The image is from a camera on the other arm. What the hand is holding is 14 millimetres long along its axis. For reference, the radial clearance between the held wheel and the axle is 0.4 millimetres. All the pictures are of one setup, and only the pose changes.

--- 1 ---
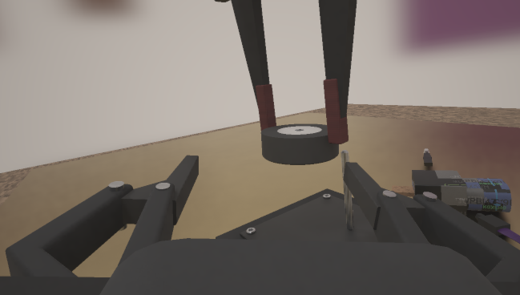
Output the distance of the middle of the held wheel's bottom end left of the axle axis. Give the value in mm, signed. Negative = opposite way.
25.0
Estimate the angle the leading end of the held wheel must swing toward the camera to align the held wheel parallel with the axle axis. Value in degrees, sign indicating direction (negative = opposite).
-1
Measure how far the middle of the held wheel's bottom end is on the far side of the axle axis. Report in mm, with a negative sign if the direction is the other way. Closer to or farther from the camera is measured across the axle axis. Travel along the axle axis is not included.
-8.9

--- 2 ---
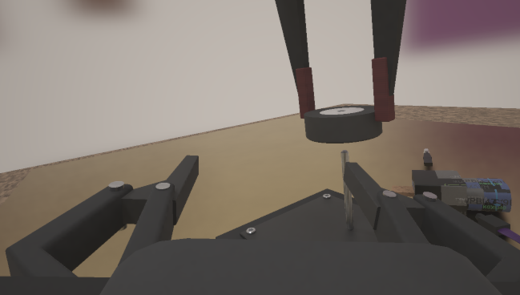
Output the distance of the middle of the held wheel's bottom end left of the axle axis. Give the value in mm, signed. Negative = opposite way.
0.0
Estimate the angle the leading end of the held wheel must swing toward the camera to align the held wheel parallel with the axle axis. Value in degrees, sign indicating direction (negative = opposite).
0
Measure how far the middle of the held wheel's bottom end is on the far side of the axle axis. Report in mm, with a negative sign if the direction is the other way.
0.0

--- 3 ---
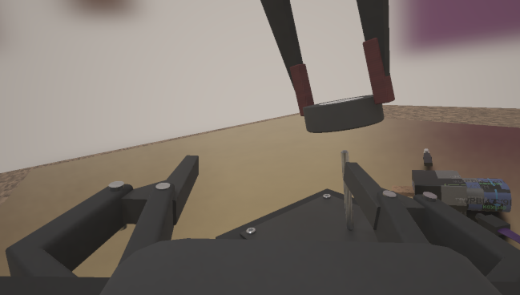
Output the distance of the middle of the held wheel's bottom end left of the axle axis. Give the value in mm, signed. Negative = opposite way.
-1.1
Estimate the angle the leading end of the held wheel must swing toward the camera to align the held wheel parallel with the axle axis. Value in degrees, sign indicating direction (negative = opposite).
-4
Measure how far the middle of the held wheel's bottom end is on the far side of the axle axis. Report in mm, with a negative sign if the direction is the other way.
-2.9
